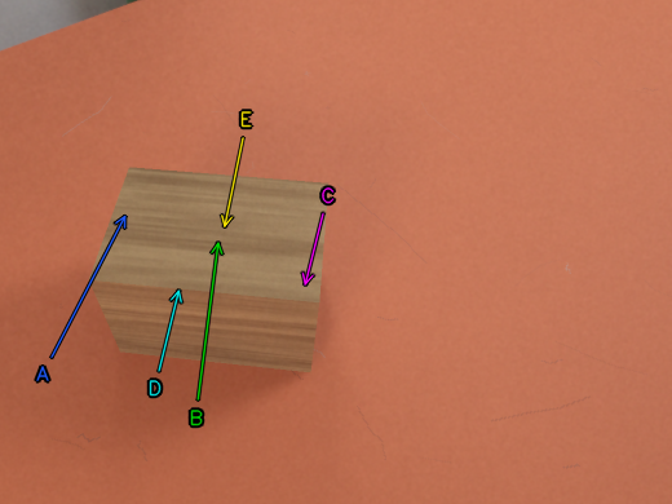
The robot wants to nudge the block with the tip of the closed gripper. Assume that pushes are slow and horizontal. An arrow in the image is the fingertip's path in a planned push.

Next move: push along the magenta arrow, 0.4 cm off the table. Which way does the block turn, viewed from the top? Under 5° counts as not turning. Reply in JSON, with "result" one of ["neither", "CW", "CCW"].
{"result": "CW"}
